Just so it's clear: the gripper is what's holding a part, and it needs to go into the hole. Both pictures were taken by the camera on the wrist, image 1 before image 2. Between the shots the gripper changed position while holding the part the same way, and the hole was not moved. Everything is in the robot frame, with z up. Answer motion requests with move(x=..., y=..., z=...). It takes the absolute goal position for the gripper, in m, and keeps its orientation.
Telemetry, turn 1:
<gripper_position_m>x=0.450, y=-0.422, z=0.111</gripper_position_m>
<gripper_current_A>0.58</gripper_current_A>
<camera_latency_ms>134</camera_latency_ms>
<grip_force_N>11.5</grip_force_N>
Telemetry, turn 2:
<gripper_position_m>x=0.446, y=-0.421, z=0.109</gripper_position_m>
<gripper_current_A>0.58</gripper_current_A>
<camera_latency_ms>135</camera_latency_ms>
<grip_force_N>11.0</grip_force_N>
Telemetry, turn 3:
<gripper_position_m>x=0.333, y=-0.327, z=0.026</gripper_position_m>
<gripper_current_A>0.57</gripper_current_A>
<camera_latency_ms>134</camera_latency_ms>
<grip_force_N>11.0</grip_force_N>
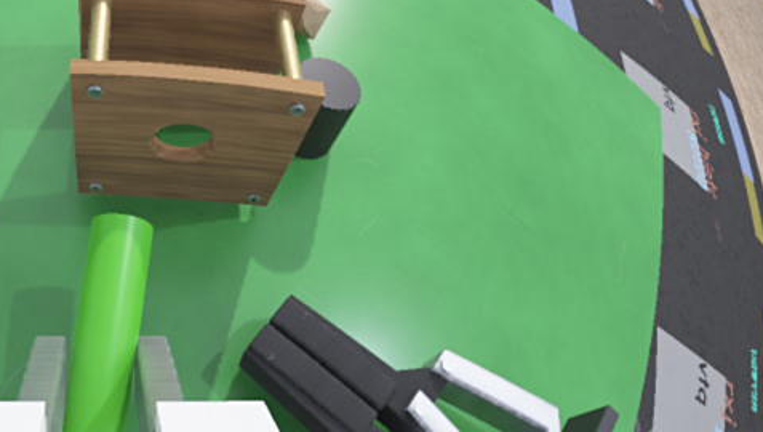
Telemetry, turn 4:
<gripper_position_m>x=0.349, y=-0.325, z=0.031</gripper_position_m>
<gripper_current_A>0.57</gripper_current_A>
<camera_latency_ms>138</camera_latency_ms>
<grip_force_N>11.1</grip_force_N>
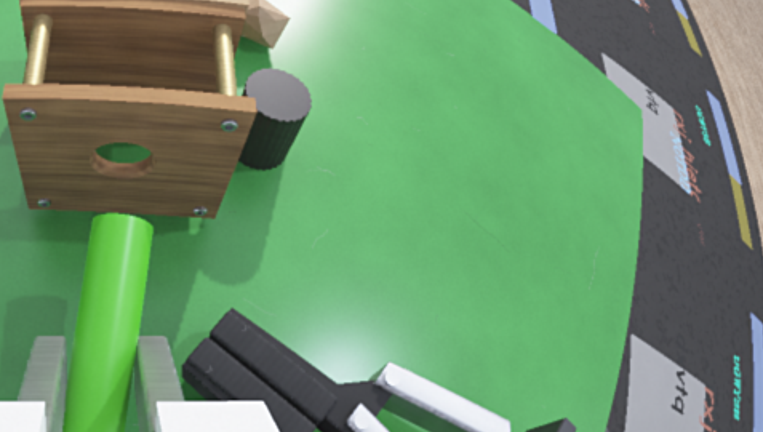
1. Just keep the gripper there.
move(x=0.349, y=-0.325, z=0.031)
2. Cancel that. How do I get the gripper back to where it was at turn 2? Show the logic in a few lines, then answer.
Now at x=0.349, y=-0.325, z=0.031
Move by x=0.097, y=-0.096, z=0.078
x: 0.349 + 0.097 = 0.446
y: -0.325 - 0.096 = -0.421
z: 0.031 + 0.078 = 0.109
So: move(x=0.446, y=-0.421, z=0.109)
